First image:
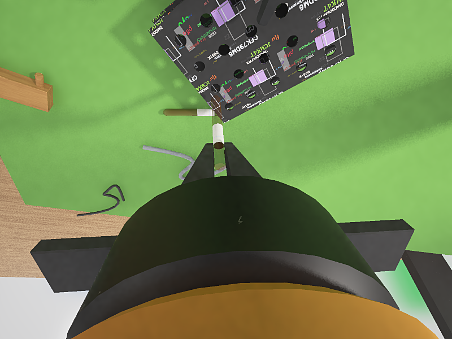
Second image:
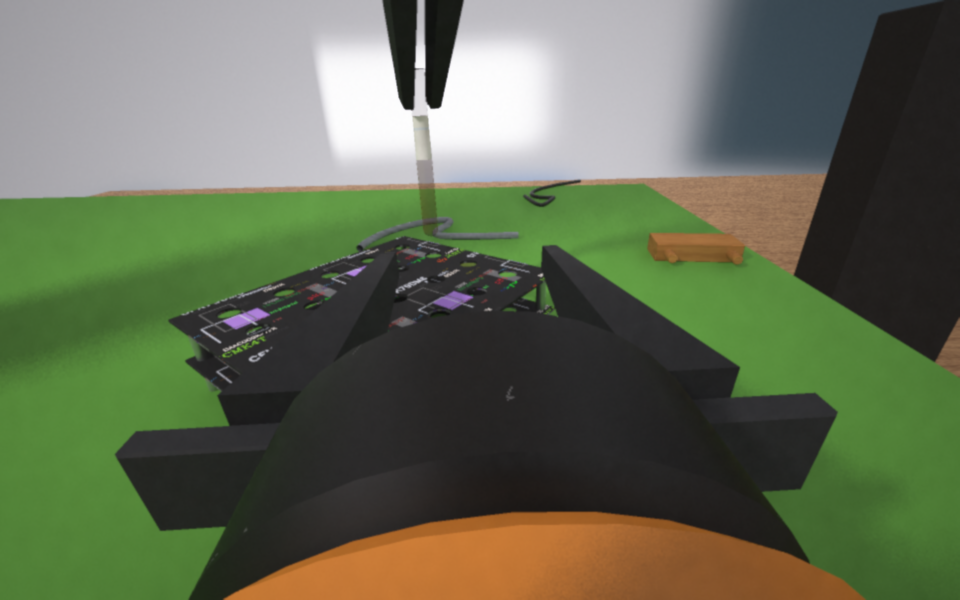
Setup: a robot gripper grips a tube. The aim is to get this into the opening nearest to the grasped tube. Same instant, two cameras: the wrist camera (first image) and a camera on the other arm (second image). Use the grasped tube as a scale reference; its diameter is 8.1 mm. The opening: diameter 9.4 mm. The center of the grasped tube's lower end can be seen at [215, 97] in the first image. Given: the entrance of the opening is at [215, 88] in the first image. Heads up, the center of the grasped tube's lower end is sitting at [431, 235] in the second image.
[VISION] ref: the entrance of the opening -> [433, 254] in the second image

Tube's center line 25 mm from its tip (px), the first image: [216, 115]
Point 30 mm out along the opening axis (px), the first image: [216, 108]
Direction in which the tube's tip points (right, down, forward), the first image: [-0.06, -0.80, 0.60]
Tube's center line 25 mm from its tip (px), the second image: [426, 189]
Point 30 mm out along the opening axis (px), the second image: [428, 200]
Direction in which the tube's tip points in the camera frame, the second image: [0.04, 0.90, 0.43]
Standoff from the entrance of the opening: 9.8 mm
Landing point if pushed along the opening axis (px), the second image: [432, 252]
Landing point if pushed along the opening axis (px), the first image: [215, 91]
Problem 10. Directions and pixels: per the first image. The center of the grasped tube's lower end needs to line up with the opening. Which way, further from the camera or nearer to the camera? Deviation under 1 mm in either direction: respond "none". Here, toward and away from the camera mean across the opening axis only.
Nearer
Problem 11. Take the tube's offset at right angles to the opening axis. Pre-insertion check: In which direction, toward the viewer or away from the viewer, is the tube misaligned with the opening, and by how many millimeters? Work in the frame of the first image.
Away from the viewer, 3.1 mm
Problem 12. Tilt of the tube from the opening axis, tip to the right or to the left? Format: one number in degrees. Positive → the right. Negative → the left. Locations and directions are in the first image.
0
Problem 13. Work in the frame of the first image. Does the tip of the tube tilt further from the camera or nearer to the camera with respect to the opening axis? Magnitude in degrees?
1° nearer
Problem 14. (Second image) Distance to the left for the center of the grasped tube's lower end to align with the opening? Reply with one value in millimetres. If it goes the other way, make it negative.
-0.3
